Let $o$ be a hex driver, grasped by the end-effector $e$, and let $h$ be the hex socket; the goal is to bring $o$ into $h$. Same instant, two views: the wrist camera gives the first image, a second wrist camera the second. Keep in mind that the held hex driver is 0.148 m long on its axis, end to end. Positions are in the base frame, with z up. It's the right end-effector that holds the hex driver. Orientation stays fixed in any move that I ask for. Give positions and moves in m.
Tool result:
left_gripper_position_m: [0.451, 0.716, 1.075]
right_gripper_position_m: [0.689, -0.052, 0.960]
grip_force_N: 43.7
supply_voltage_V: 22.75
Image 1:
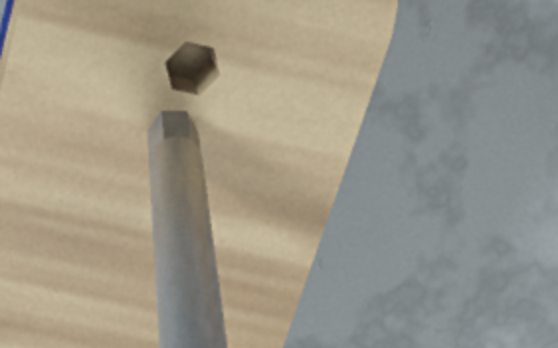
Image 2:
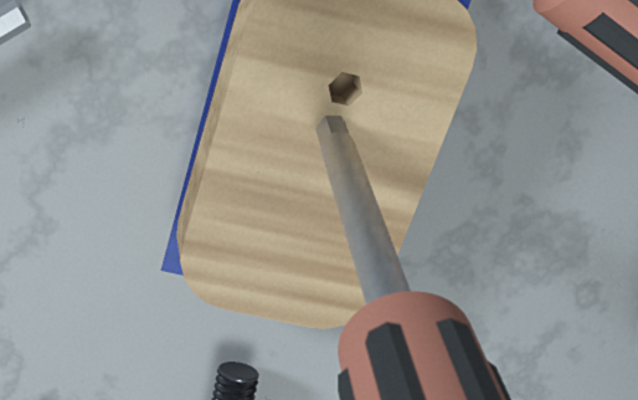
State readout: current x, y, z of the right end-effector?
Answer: [0.689, -0.052, 0.960]
